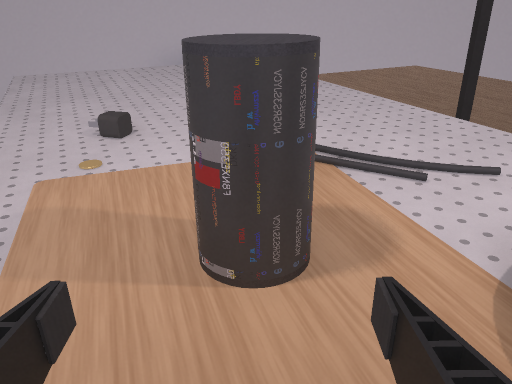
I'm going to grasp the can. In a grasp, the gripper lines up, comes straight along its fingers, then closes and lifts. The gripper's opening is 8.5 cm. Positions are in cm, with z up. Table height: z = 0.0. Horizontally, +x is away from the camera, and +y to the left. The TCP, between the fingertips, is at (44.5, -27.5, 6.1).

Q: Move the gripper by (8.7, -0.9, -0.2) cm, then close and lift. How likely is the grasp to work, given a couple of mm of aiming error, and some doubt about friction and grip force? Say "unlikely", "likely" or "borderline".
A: unlikely

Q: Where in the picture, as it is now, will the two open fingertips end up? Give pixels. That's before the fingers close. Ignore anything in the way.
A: (165, 185) and (344, 182)

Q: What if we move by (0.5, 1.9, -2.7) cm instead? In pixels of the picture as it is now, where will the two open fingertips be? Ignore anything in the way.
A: (36, 359) and (301, 356)

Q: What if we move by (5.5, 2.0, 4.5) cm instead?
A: (54, 103) and (291, 100)

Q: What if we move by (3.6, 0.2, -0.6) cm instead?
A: (108, 253) and (339, 249)

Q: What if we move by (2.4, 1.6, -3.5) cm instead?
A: (73, 337) and (302, 334)

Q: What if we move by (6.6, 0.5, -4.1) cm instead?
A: (134, 280) and (316, 277)

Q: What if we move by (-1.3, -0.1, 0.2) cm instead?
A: (51, 329) and (390, 325)

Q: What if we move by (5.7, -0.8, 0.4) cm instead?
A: (146, 202) and (357, 199)
